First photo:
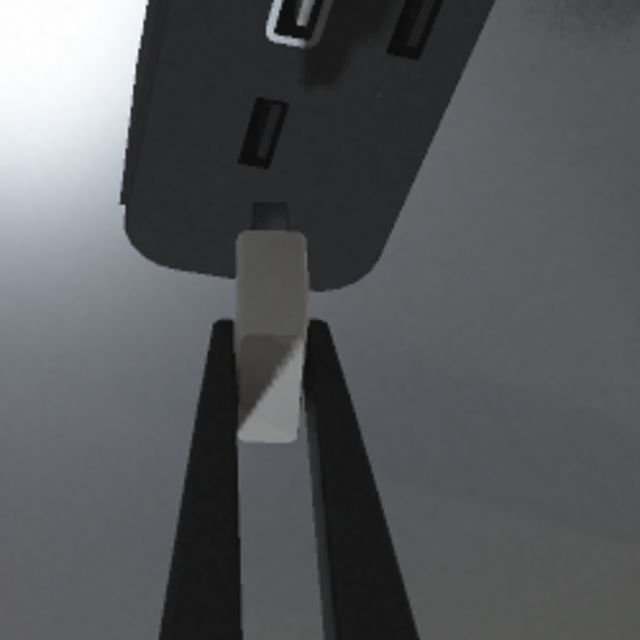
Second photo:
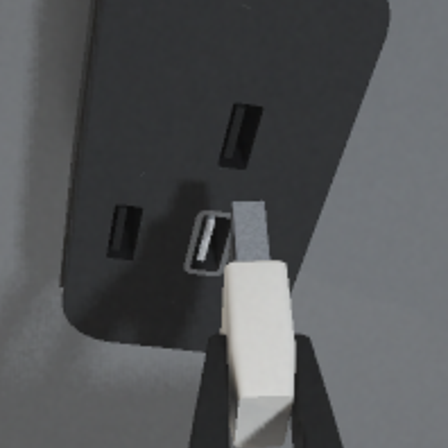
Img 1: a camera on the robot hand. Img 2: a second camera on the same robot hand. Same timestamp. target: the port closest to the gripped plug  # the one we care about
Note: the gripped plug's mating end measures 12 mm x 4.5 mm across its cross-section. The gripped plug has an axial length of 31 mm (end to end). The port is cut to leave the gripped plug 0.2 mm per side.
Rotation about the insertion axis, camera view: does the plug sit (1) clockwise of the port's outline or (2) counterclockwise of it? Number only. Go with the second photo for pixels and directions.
2
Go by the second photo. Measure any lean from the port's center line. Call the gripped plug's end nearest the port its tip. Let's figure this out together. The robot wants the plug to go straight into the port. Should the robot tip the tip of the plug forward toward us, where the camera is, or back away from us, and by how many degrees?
Back away from us, 12 degrees.
